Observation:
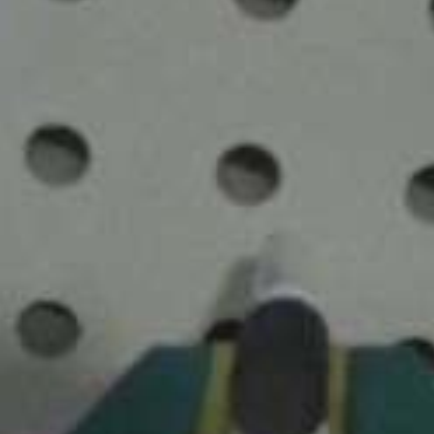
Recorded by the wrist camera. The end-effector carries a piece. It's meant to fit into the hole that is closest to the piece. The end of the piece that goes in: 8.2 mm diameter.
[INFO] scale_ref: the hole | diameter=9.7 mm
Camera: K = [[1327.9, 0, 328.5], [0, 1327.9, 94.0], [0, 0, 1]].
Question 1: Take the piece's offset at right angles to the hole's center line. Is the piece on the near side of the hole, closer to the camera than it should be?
No
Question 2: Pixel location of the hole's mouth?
[248, 175]
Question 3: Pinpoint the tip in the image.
[291, 256]
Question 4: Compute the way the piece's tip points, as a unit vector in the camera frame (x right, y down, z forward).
[0.01, -0.28, 0.96]
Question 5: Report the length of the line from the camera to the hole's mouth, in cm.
19.3 cm
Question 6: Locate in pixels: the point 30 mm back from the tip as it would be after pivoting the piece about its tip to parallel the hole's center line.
[281, 367]
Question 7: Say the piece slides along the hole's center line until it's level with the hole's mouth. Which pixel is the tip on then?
[297, 191]
